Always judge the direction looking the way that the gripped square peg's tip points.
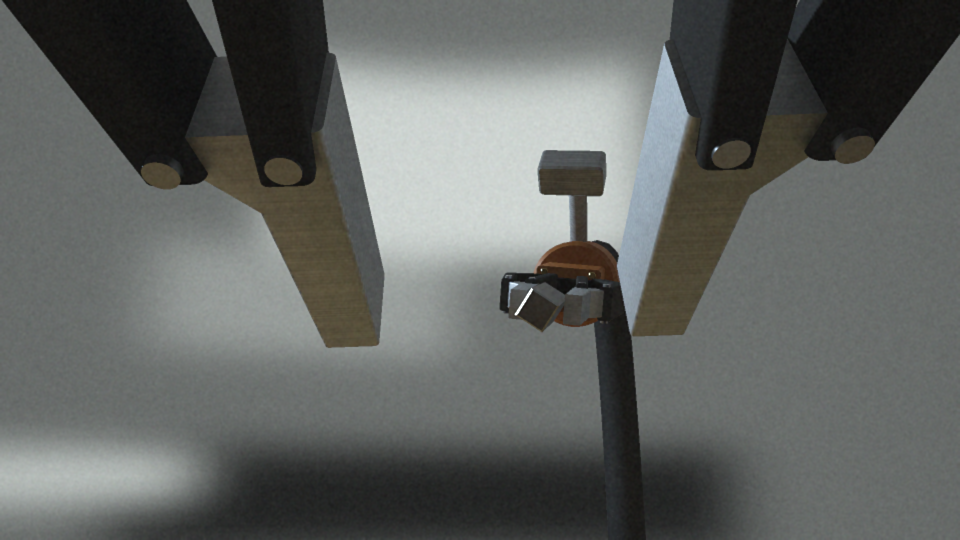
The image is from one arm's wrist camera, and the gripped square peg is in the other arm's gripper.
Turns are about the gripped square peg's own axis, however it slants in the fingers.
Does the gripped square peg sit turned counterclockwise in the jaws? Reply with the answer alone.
yes
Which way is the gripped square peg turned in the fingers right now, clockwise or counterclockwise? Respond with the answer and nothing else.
counterclockwise
